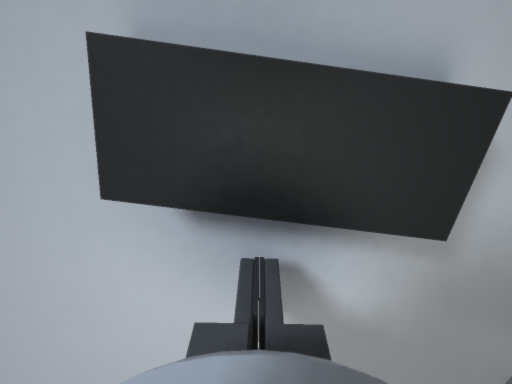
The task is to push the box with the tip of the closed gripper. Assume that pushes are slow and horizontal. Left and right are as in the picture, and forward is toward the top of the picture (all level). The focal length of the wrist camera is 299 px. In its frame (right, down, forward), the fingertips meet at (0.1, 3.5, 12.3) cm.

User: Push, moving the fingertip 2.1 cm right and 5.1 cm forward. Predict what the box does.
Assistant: It slides, and turns counterclockwise by about 20° (seen from above).

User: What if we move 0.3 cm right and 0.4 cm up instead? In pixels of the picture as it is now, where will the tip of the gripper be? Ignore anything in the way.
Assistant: (266, 284)

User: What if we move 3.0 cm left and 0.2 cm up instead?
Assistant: (185, 280)

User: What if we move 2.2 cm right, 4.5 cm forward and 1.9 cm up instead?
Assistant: (334, 199)
